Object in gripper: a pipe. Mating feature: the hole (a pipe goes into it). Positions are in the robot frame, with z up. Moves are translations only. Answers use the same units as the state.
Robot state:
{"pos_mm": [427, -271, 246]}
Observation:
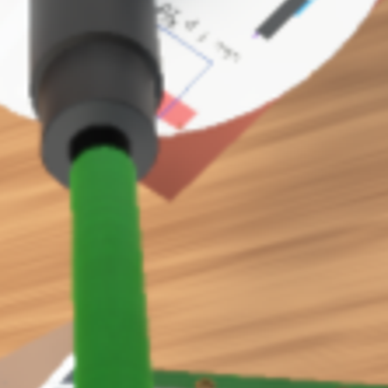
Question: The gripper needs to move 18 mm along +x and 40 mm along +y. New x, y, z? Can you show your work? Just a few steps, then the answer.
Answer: Now at [427, -271, 246]
Move by [18, 40, 0]
x: 427 + 18 = 445
y: -271 + 40 = -231
z: 246 + 0 = 246
=> [445, -231, 246]
